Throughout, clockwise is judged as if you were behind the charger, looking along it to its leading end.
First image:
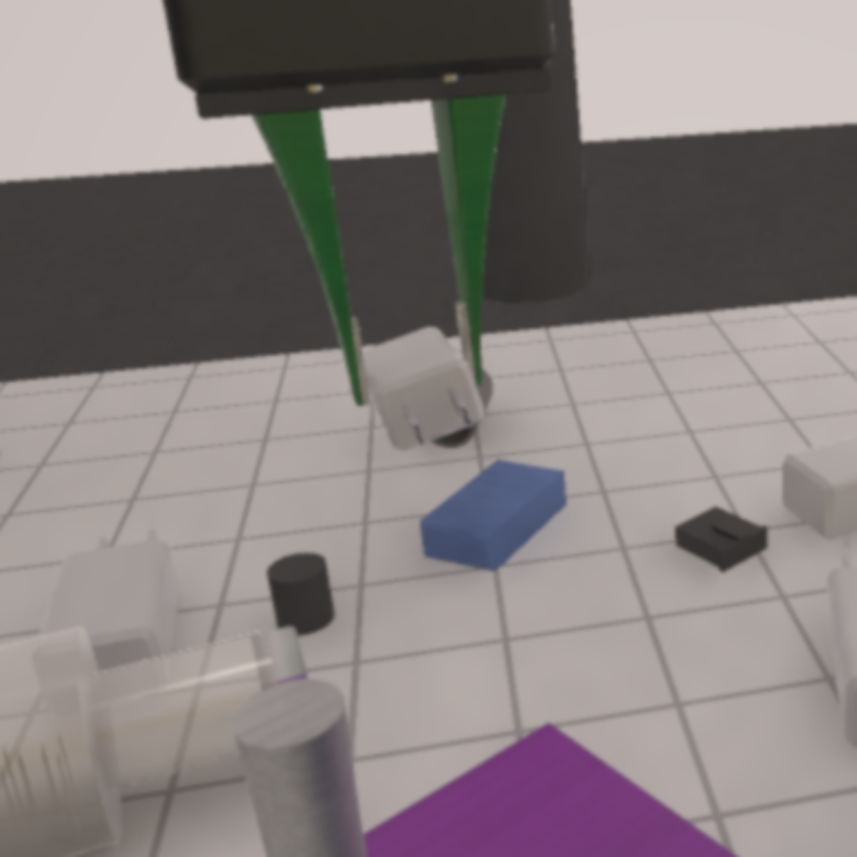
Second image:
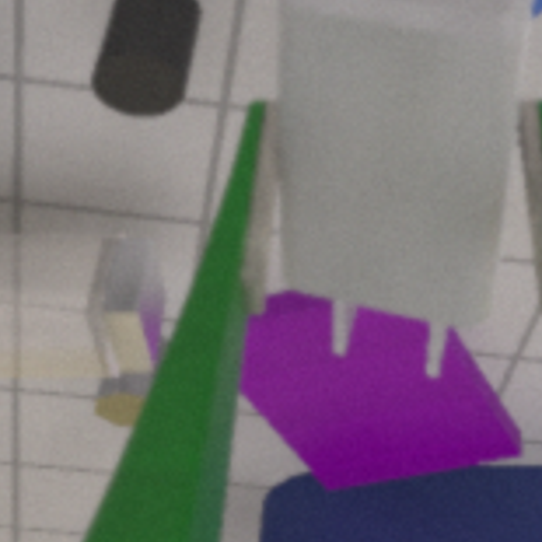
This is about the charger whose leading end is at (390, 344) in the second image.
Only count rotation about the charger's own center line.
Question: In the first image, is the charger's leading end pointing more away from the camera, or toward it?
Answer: Toward

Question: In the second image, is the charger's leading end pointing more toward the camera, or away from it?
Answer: Away

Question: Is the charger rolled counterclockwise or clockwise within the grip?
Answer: Clockwise

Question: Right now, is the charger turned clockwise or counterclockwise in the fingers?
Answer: Clockwise
